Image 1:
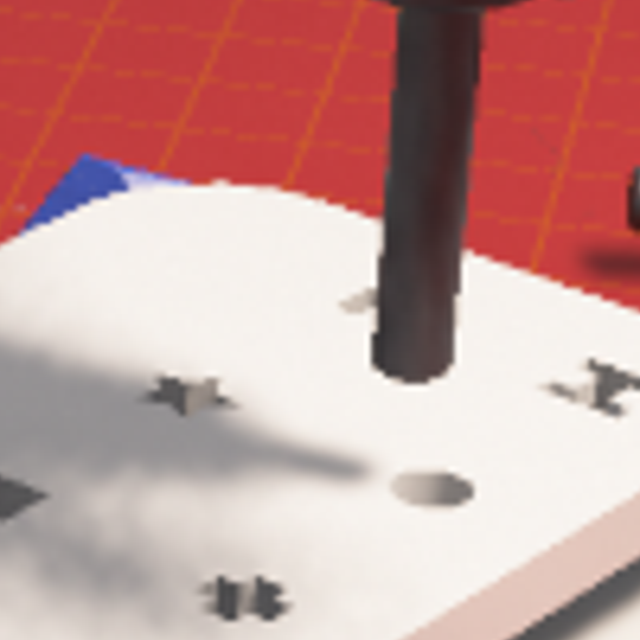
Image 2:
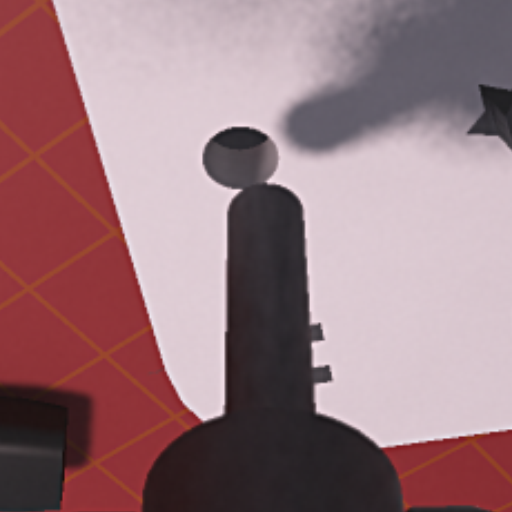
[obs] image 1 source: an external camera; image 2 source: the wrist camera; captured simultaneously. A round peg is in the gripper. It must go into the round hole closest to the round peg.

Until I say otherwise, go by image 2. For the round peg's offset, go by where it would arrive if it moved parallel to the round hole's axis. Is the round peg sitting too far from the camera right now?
No
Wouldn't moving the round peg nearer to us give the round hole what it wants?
No
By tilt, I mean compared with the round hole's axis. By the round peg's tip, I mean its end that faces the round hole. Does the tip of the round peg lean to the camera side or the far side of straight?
It leans to the far side, by 2°.
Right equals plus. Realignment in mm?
-2.2 mm
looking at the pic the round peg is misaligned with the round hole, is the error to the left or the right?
to the right
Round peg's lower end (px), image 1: (411, 366)
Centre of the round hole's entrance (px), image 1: (431, 488)
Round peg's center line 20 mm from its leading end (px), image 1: (429, 153)
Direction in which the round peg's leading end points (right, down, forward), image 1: [0.01, 0.80, 0.60]
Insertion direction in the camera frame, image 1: [-0.01, 0.82, 0.57]
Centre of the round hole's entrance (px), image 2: (240, 158)
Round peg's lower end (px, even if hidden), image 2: (265, 212)
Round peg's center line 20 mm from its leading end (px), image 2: (268, 352)
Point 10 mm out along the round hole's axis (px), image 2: (241, 219)
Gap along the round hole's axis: 11.5 mm
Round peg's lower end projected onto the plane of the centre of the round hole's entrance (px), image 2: (262, 142)
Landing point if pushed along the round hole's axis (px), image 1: (398, 485)
